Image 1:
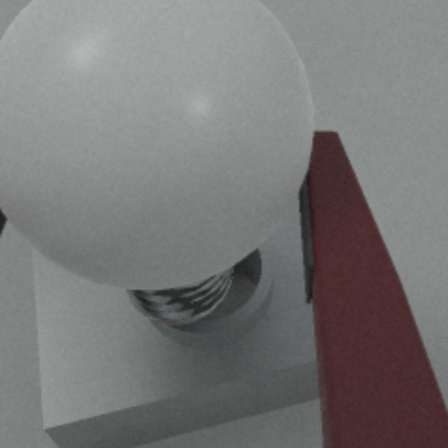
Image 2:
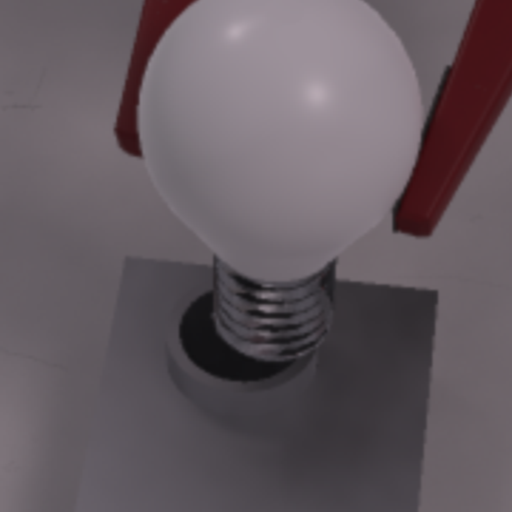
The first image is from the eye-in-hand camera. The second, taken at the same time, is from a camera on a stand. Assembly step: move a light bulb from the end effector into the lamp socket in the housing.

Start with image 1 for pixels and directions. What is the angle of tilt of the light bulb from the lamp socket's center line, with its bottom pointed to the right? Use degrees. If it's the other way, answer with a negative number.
-1

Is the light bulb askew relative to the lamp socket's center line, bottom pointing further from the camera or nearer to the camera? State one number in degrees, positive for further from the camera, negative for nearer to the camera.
1

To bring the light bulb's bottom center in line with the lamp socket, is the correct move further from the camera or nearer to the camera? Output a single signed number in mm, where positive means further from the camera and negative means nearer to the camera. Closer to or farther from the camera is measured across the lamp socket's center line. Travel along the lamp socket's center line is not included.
2.1

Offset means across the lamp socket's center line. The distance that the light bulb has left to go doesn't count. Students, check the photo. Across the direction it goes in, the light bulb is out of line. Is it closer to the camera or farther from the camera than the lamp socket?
Closer

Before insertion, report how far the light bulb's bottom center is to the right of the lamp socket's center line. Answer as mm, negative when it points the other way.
-6.2

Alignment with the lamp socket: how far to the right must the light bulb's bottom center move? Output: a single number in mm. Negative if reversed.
6.2
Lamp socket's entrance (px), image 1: x=204, y=266
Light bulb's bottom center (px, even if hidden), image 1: x=178, y=273
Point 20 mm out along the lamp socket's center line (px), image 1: x=198, y=224
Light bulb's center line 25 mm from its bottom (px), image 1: x=168, y=220
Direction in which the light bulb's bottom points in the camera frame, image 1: [0.00, 0.61, 0.79]
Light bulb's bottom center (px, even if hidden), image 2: x=272, y=318
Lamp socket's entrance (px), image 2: x=242, y=332
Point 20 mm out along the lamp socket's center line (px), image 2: x=244, y=270
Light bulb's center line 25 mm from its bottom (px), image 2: x=275, y=238
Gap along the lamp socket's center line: 3.3 mm
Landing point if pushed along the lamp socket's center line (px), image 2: x=272, y=328
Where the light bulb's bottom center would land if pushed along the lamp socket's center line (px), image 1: x=180, y=280
